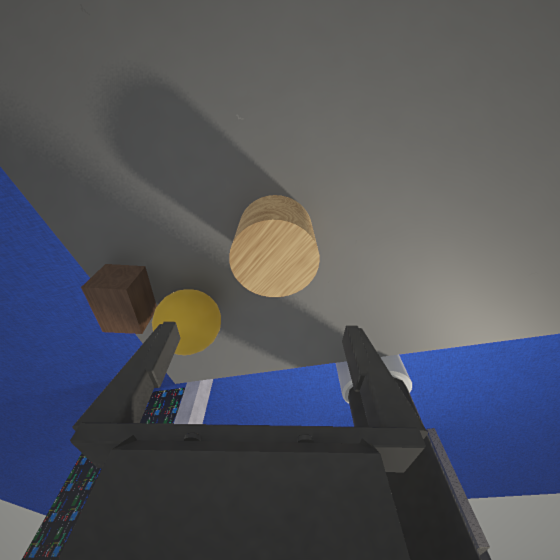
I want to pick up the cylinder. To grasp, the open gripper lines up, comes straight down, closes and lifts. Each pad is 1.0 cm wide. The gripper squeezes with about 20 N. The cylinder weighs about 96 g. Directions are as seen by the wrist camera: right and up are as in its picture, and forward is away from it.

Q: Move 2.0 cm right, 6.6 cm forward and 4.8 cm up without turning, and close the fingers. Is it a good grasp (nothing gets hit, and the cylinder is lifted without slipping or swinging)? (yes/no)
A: no
